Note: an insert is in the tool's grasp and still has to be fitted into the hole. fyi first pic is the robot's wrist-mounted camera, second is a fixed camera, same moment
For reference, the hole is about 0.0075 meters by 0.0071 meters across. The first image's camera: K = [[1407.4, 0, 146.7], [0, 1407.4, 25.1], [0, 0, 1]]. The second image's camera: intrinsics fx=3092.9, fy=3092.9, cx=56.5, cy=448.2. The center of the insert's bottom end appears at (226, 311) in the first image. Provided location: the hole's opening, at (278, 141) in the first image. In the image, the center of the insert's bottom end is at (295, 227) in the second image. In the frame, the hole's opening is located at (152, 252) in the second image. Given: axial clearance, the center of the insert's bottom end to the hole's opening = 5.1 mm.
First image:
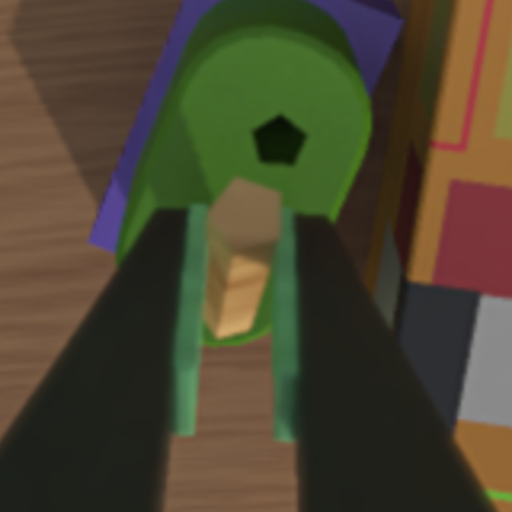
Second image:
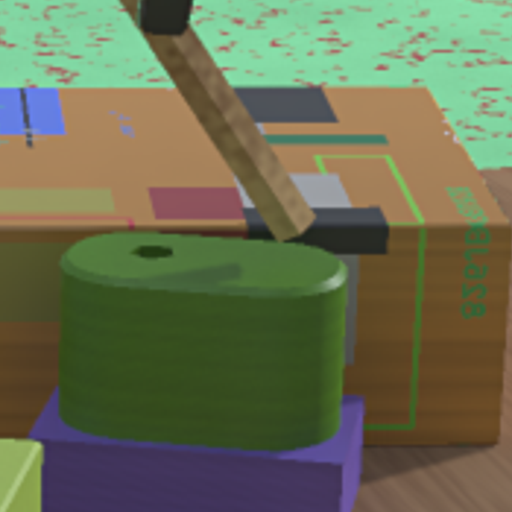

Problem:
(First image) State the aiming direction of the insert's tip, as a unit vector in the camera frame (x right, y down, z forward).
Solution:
[0.02, 0.36, 0.93]
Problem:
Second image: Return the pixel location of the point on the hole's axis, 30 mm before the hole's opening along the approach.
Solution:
(156, 68)
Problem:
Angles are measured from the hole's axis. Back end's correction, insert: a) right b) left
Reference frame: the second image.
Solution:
a
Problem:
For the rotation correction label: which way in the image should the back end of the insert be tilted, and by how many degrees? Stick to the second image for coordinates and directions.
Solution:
Right, 33°
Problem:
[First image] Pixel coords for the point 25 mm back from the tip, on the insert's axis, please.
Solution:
(234, 274)
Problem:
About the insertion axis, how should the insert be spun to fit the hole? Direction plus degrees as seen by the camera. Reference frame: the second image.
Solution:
CW 20°
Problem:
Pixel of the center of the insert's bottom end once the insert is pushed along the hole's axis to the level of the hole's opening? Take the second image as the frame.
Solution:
(294, 258)
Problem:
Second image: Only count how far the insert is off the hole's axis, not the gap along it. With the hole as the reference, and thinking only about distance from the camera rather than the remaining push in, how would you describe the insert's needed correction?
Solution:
Further from the camera
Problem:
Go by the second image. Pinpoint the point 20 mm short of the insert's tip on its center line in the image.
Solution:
(229, 127)
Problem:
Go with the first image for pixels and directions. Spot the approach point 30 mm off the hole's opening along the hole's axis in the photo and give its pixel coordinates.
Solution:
(284, 222)
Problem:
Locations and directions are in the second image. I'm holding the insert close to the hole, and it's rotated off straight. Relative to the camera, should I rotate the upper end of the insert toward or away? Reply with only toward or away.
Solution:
away
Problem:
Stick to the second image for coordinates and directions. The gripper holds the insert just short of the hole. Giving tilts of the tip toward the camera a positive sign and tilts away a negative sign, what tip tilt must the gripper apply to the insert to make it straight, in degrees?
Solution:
+6°
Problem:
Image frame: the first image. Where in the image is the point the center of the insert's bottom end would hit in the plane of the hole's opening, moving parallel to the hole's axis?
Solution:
(227, 295)
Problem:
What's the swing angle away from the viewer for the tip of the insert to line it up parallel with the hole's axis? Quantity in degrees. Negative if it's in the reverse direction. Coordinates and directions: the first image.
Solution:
-33
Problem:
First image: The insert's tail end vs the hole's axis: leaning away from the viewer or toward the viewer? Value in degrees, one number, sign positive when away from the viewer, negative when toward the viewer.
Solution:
-33
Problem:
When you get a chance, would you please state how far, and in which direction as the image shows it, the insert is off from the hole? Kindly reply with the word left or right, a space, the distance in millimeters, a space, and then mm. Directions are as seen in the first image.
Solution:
left 7.0 mm
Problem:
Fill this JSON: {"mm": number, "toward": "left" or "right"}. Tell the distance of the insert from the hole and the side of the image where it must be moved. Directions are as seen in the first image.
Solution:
{"mm": 7.0, "toward": "right"}
